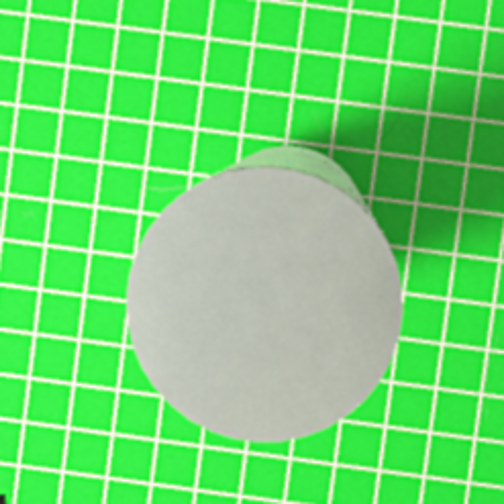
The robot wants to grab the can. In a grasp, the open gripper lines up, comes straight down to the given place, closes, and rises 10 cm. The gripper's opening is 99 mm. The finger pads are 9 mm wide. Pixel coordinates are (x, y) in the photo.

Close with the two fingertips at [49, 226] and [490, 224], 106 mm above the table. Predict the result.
It's held firmly, and lifts cleanly.
